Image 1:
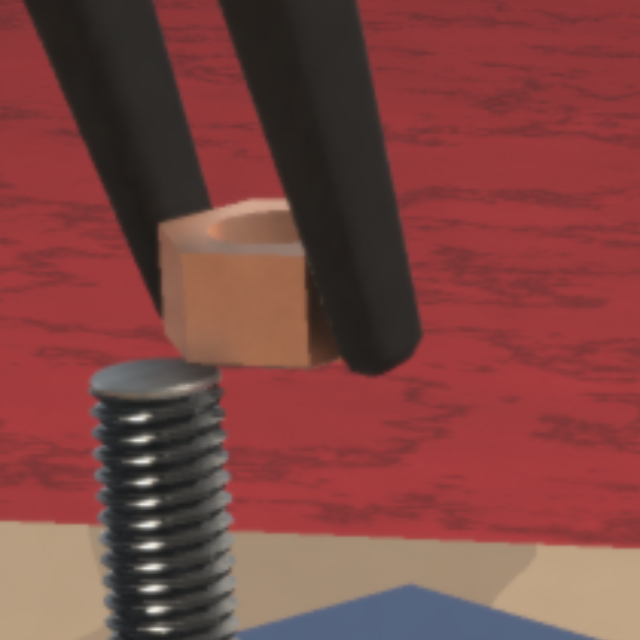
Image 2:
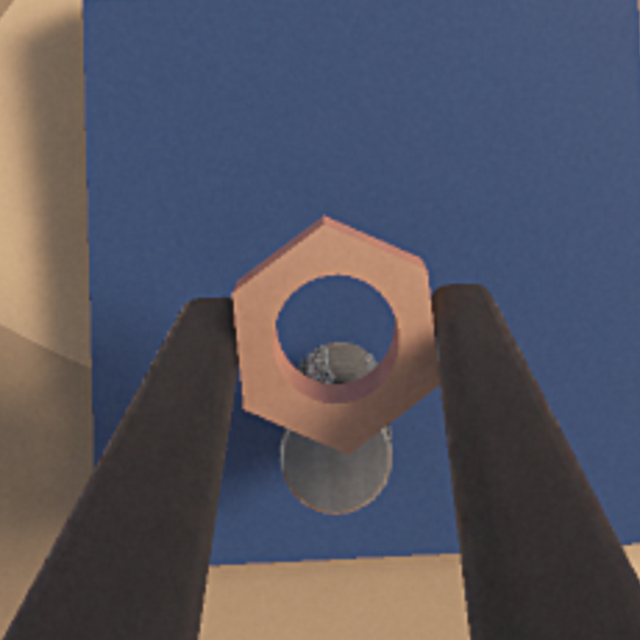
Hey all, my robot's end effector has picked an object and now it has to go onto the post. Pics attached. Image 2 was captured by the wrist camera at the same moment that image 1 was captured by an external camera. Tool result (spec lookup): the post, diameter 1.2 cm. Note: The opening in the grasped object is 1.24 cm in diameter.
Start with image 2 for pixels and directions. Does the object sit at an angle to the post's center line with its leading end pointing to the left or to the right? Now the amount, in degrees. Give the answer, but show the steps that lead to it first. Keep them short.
Leading end at [335, 322]
10 mm back along its center line: [336, 338]
If it were straight, that would be at [334, 338]
The difference has a component of 2.1 px to the right
At about 10.21 px/mm, that's 2.1 / 10.21 = 0.2 mm
Its tail end leans asin(0.2 / 10) = 1° that way, so its leading end points to the left
Answer: left, 1°
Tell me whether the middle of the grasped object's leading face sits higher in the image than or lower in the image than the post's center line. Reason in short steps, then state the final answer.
Leading end at [335, 322], post at [335, 457]
Gap along the axis ≈ 0.4 mm
Pushed straight on, it lands at [335, 322]
Its miss has a component of 135.2 px toward the top of the picture
Scale that way ≈ 9.88 px/mm
Offset = 135.2 / 9.88 = 13.7 mm
Answer: higher
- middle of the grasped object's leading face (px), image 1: [283, 339]
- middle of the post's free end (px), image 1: [155, 373]
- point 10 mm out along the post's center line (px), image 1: [147, 261]
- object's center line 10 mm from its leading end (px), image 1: [277, 229]
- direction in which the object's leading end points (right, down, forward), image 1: [0.08, 0.95, 0.30]
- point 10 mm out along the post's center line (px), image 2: [334, 482]
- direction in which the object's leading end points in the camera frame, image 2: [-0.03, 0.11, 0.99]
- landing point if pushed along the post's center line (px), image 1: [283, 343]
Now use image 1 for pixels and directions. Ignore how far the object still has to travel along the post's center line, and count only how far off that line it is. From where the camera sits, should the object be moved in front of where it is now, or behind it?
in front
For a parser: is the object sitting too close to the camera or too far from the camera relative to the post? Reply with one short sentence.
It is too far from the camera.
